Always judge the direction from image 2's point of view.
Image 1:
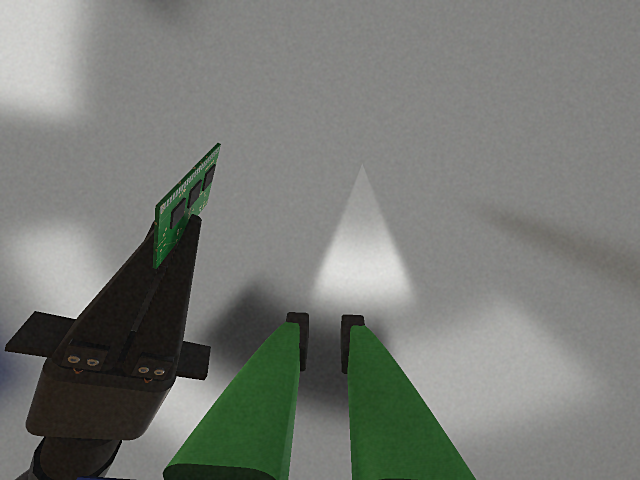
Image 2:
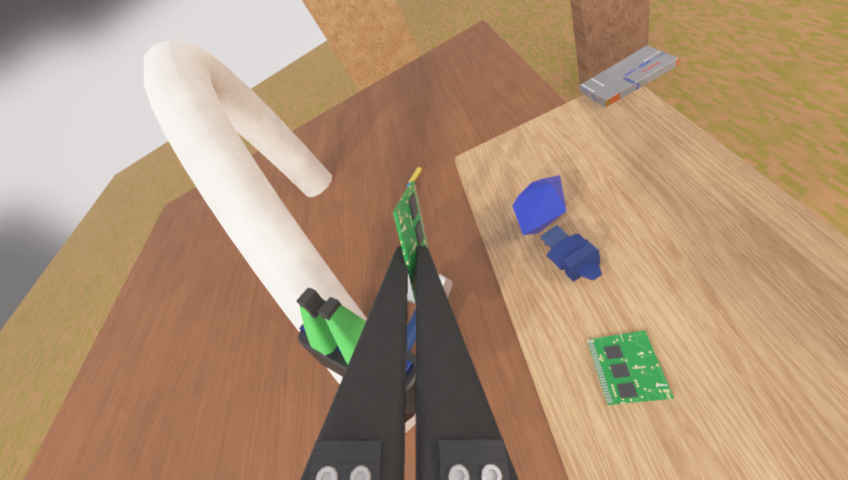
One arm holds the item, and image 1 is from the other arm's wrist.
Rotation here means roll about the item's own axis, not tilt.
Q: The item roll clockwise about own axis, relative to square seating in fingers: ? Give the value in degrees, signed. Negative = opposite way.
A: -12

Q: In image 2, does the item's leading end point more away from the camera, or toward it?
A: Away

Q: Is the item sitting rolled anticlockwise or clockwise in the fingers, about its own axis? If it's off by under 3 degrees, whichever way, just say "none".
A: Anticlockwise
